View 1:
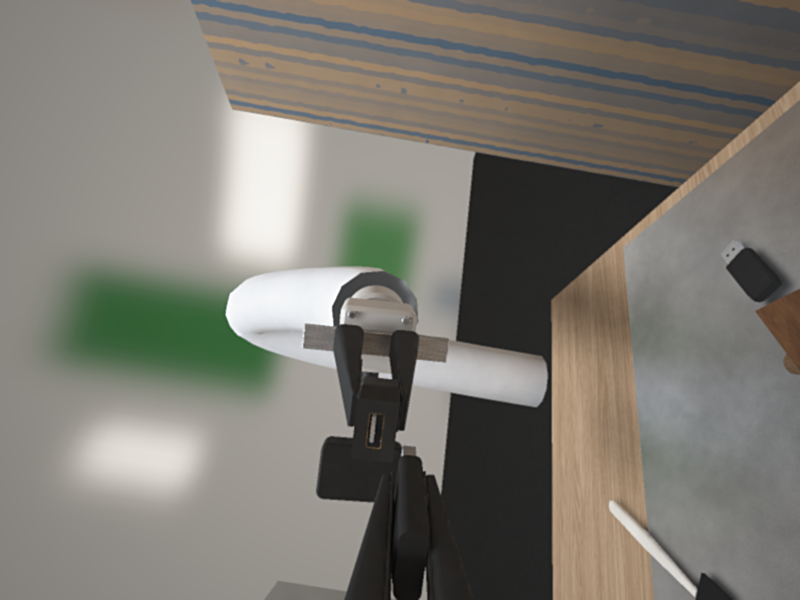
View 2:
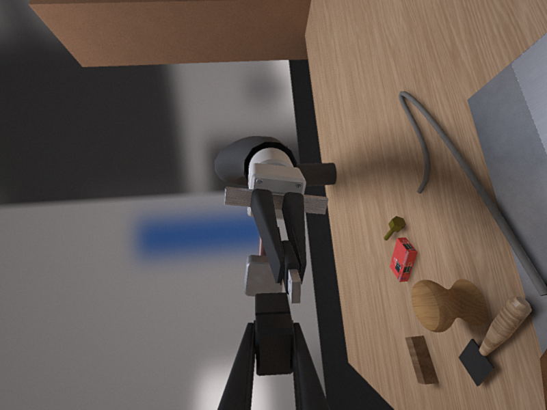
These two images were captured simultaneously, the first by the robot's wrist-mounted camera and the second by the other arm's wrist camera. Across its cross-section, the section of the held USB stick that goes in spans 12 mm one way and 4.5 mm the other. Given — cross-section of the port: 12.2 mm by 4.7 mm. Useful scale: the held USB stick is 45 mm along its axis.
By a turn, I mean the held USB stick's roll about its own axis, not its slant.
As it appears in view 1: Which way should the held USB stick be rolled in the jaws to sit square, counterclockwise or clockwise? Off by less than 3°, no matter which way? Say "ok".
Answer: counterclockwise
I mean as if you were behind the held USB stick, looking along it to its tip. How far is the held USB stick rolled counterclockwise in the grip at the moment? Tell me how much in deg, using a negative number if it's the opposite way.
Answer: -6.9
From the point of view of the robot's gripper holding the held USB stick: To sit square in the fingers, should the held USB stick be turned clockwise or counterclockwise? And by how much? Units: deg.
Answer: 6.9° counterclockwise
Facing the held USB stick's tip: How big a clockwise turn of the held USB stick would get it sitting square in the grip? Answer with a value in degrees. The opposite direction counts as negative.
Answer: 6.9
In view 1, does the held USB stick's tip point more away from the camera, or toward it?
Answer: away
